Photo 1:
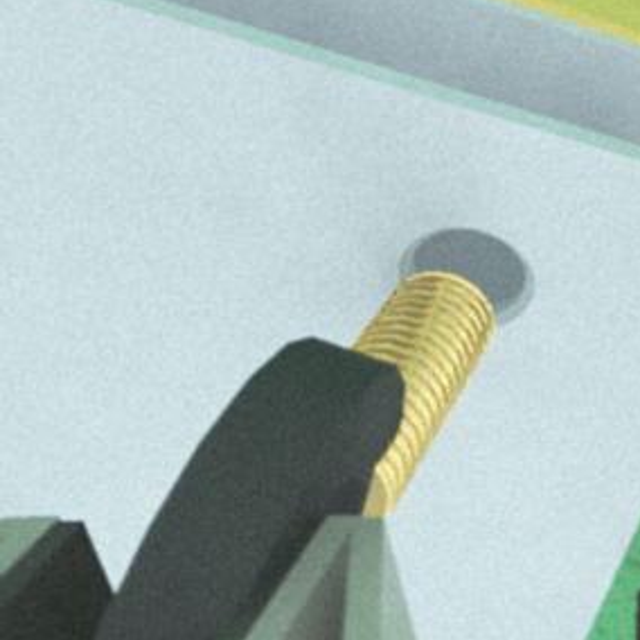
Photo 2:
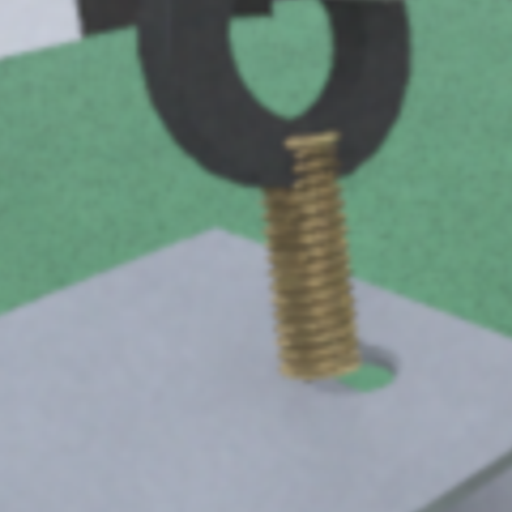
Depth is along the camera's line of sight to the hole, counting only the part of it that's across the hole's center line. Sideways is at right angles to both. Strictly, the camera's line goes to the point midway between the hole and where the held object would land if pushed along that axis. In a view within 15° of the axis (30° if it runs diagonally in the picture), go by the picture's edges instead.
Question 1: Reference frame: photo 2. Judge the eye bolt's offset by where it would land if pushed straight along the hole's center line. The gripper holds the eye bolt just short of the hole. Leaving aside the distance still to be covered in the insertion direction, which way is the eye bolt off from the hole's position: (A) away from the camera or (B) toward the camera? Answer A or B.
B
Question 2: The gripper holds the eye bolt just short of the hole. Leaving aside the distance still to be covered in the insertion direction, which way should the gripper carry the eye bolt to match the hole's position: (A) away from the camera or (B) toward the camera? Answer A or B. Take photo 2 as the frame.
A
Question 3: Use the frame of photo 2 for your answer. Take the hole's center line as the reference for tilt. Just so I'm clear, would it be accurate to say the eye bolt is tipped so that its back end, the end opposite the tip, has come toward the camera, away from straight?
No
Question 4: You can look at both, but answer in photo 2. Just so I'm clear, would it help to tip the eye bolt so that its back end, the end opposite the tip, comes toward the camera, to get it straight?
Yes
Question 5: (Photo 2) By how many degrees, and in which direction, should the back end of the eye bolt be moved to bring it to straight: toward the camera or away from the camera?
13°, toward the camera
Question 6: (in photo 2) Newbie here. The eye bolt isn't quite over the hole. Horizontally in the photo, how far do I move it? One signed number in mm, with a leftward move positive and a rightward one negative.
-3.7 mm
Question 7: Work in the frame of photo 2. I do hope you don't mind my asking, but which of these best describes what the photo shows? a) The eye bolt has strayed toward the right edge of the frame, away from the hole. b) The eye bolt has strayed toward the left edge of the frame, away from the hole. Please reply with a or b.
b
